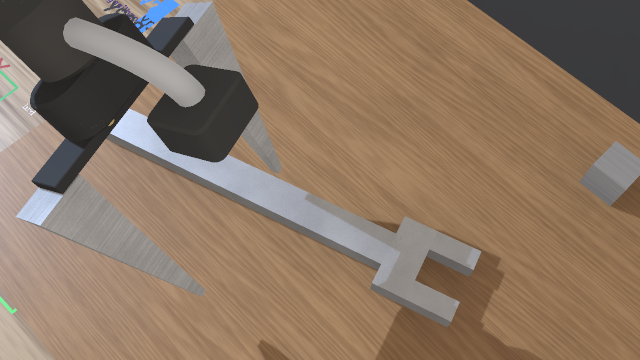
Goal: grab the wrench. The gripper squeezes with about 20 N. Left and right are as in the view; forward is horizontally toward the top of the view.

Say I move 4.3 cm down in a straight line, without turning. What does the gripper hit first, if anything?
The wrench
